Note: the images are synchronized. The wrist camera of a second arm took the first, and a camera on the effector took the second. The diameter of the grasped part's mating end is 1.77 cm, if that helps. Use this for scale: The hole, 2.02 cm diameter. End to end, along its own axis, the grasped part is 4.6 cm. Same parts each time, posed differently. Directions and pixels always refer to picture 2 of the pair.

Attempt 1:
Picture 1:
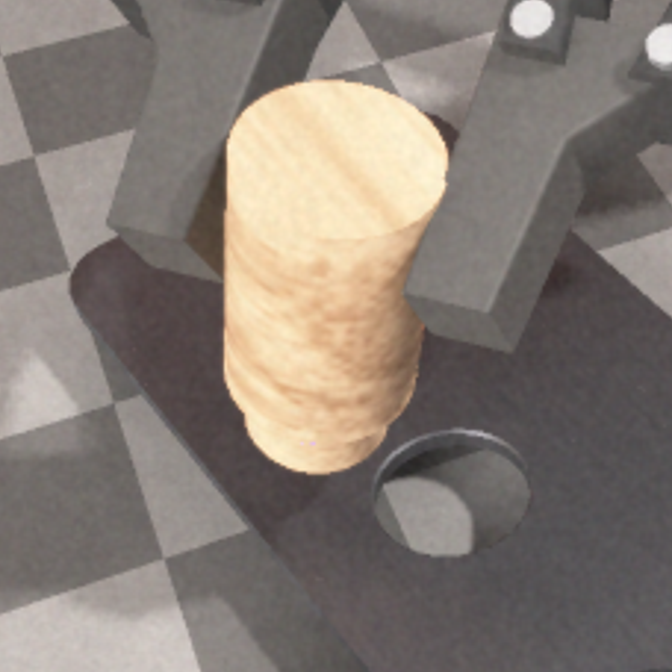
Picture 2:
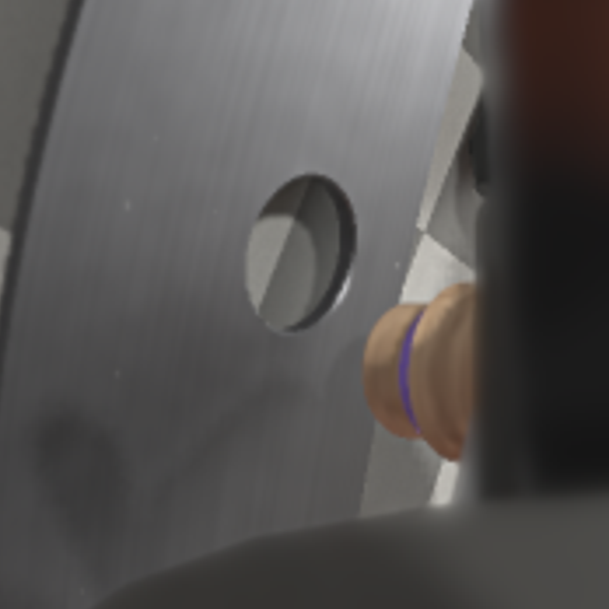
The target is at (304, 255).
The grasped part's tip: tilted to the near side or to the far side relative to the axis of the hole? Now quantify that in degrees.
far side, 7°
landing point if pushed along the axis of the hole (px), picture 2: (339, 350)

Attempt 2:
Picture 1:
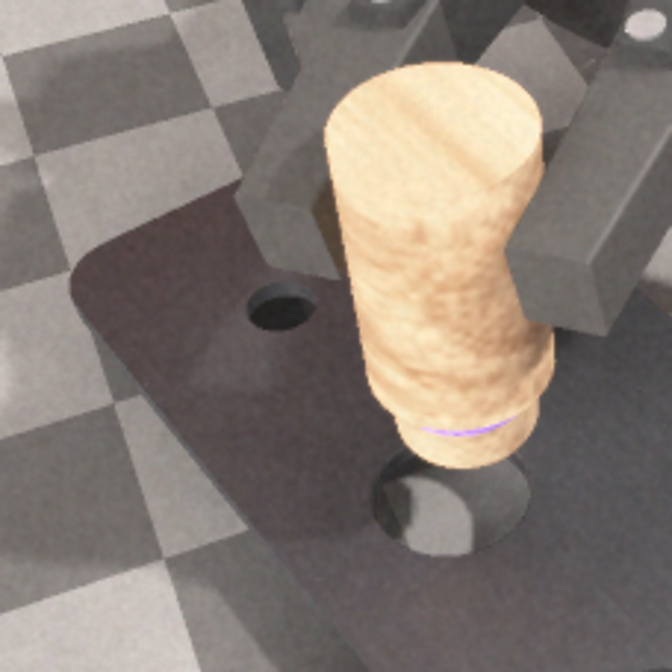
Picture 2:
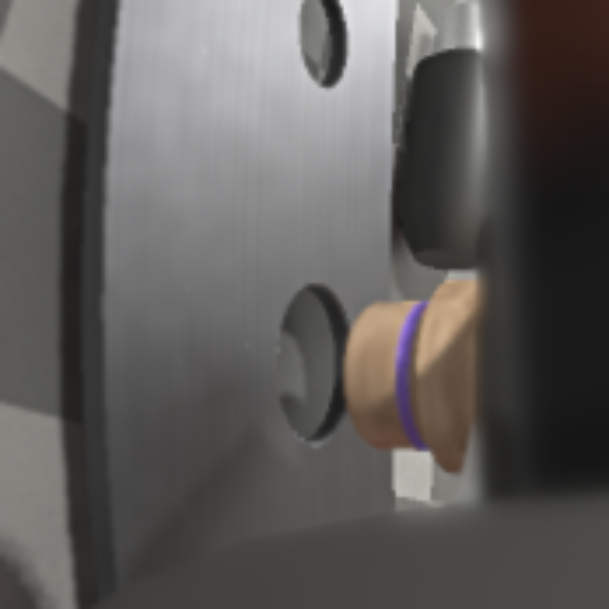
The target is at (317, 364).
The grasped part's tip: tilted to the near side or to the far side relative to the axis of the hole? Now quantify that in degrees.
0°
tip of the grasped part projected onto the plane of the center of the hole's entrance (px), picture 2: (301, 374)

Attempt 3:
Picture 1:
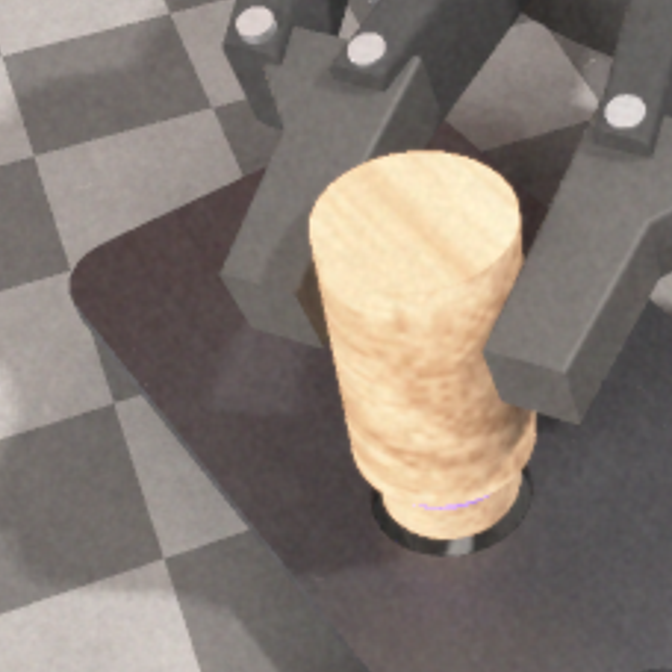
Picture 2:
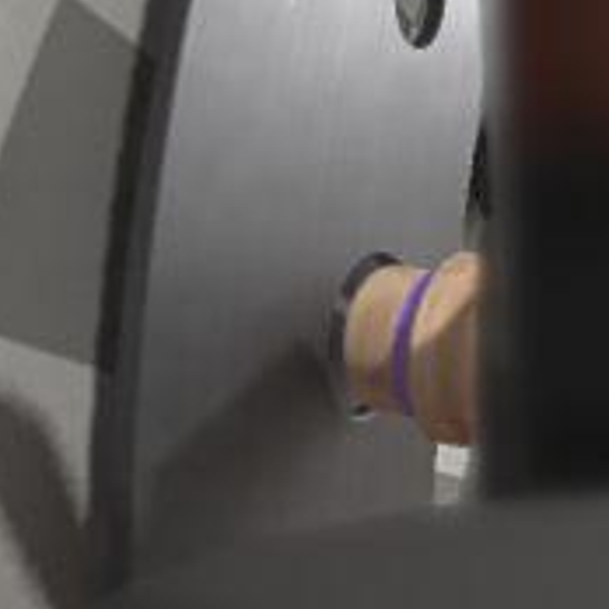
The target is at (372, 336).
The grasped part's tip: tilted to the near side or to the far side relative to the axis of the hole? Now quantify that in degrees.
0°
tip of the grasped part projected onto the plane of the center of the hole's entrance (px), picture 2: (372, 336)

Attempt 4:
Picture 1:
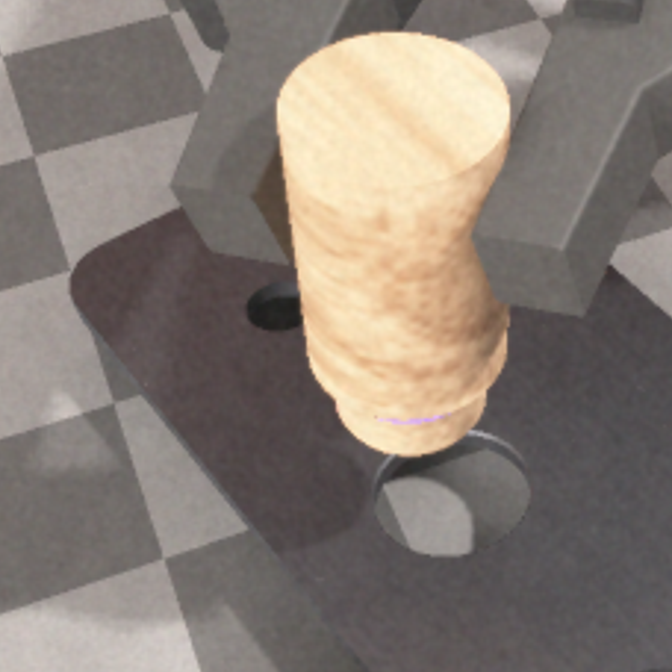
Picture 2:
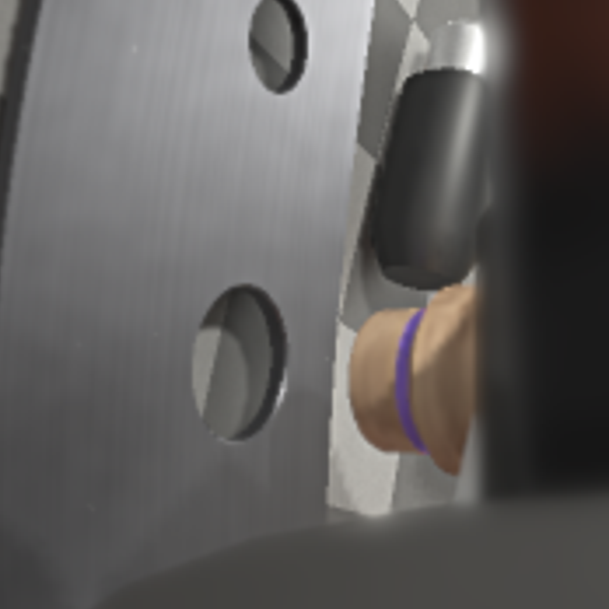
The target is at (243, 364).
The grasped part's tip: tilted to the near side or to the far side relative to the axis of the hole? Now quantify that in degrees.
far side, 1°
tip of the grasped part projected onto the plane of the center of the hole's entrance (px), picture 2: (258, 369)

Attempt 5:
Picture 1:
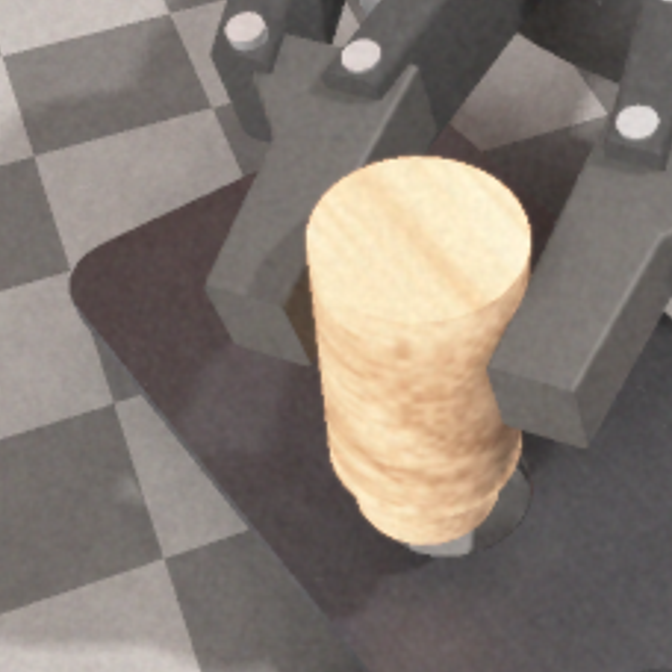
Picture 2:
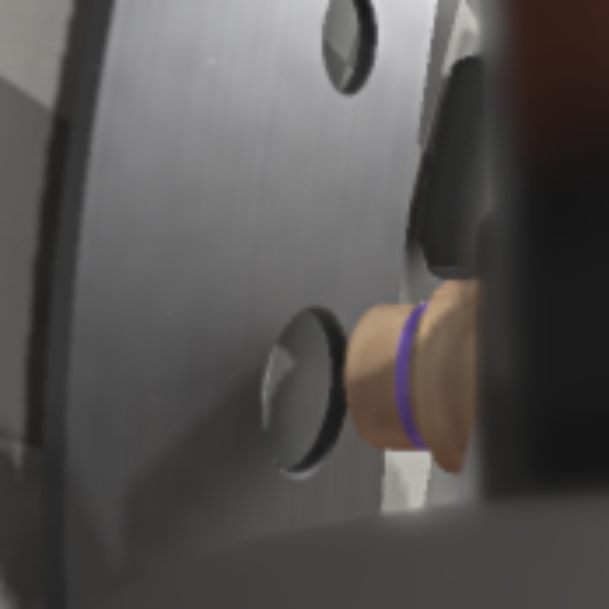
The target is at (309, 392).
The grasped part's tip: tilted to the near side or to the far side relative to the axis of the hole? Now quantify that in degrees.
far side, 2°
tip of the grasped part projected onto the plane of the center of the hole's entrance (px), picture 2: (330, 370)
